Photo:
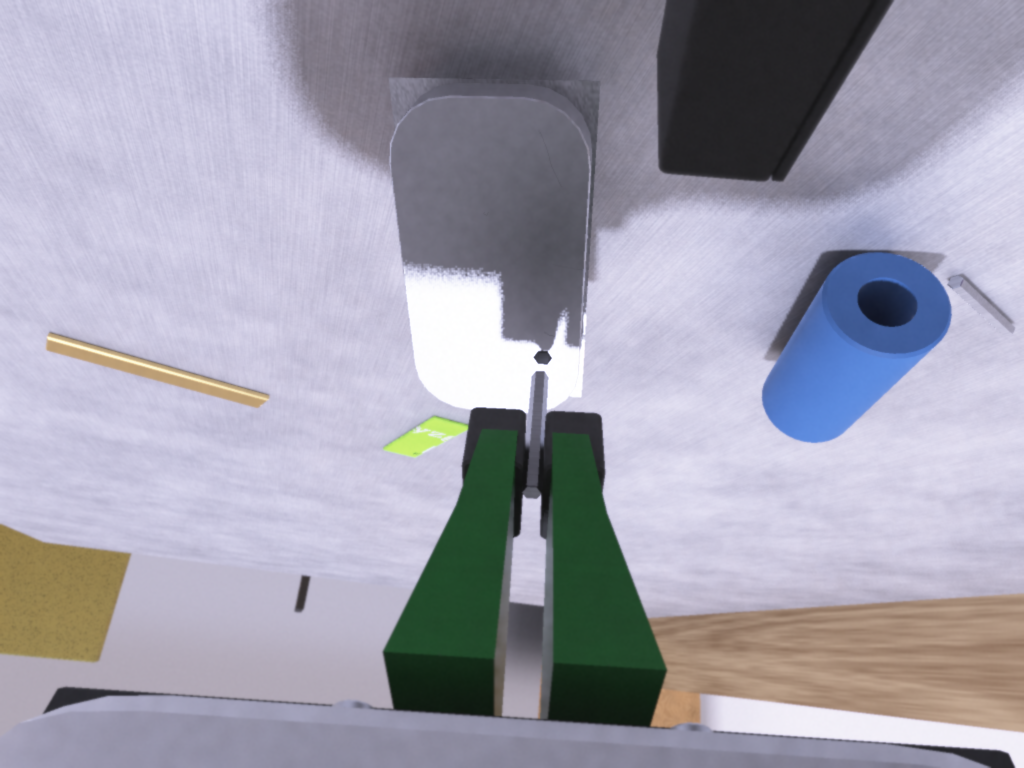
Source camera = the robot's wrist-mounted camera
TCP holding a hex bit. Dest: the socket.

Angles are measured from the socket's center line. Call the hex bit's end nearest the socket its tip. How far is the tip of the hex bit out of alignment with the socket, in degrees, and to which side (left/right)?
2 degrees, left
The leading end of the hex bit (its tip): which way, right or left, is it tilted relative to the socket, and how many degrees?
Left, 2°
